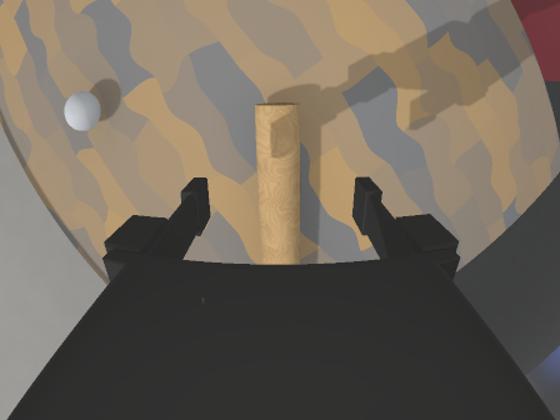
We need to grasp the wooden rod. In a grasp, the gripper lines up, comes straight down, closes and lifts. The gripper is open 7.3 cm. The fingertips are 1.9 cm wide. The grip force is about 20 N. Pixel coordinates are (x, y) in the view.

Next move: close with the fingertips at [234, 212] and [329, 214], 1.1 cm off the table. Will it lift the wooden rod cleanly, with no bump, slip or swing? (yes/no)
yes
